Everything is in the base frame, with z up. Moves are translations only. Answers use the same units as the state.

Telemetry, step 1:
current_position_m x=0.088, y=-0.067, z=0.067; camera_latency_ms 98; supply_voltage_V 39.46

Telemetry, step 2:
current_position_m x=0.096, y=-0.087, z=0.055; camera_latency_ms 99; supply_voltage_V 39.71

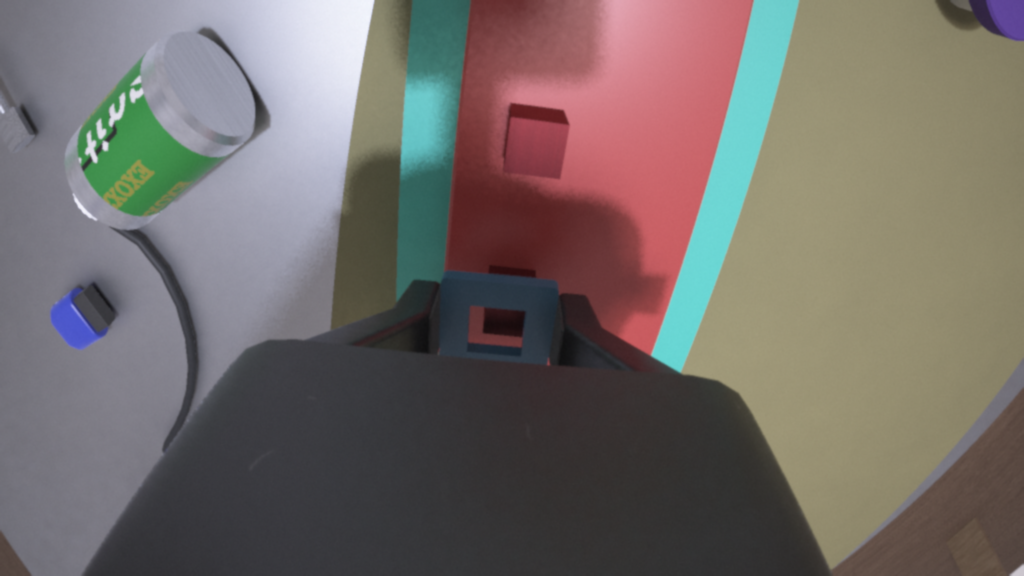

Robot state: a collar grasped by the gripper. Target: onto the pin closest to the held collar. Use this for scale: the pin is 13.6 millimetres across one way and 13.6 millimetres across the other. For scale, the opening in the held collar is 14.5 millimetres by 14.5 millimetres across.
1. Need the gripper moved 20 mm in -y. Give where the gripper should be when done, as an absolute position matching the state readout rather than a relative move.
x=0.096, y=-0.107, z=0.055
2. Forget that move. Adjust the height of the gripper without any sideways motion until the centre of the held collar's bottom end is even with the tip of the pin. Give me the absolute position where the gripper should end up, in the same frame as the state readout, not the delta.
x=0.096, y=-0.087, z=0.050
